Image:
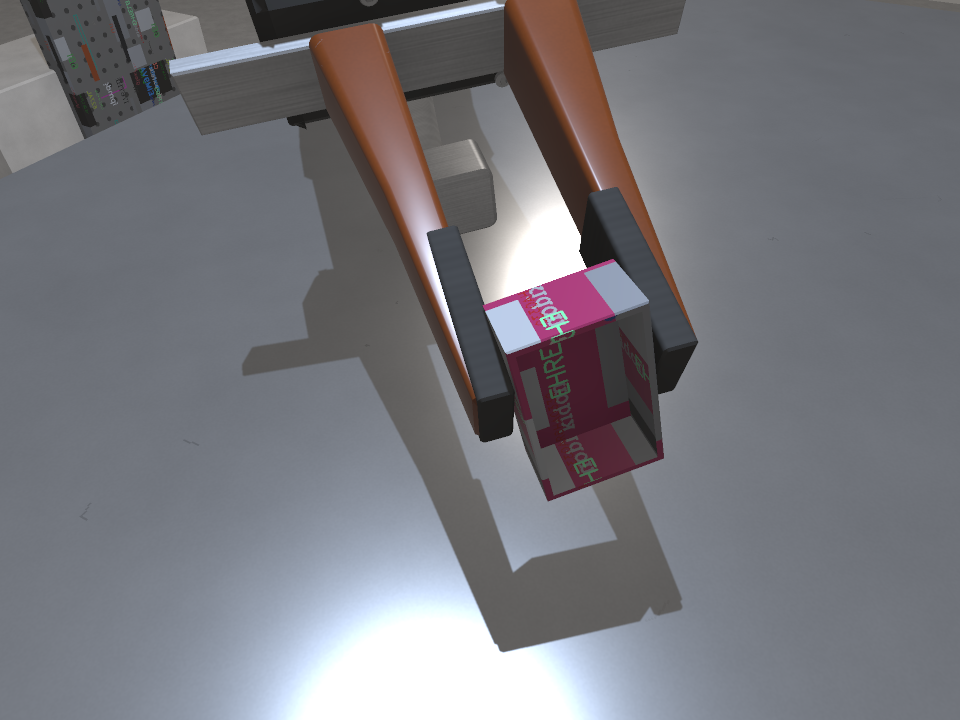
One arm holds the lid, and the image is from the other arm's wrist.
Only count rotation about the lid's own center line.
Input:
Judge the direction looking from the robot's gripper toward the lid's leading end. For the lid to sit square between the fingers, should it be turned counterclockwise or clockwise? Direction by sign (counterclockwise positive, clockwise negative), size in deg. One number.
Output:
6.4
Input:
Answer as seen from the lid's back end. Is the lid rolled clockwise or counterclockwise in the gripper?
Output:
clockwise
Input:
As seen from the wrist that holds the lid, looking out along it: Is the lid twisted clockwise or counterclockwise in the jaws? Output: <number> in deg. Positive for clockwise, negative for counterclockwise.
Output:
6.4
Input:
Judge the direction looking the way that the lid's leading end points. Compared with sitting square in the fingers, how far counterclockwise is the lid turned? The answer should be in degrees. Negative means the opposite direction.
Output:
-6.4
